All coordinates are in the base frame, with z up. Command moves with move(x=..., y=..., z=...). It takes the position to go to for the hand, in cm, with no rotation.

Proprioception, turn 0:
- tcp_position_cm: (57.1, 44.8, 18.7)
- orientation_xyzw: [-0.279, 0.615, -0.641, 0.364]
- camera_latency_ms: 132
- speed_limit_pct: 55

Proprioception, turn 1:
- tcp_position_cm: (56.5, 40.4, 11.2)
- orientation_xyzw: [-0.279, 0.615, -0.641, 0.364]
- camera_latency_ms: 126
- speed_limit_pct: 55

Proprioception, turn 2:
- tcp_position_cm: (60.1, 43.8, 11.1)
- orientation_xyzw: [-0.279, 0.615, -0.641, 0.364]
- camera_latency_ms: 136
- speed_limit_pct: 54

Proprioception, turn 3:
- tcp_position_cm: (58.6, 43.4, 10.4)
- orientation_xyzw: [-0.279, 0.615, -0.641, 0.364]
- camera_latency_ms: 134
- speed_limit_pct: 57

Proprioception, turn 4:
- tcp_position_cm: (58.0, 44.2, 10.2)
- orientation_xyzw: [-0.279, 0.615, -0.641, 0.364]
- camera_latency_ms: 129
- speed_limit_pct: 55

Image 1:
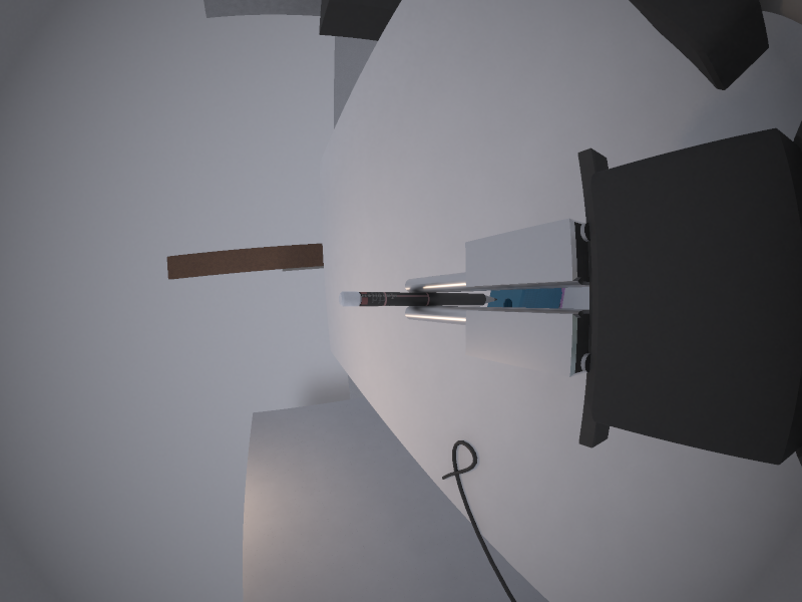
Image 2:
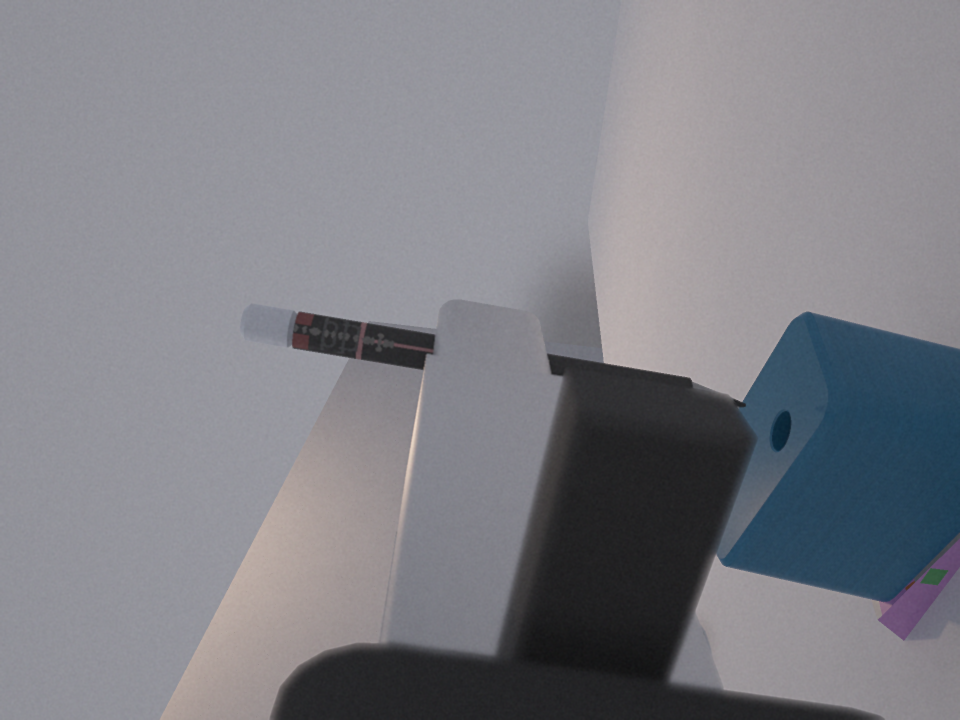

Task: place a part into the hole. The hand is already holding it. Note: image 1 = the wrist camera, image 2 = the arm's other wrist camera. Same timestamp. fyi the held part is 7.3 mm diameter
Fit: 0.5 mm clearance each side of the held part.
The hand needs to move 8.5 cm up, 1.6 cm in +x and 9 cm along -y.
move(x=59.6, y=35.2, z=18.7)

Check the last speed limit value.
55%
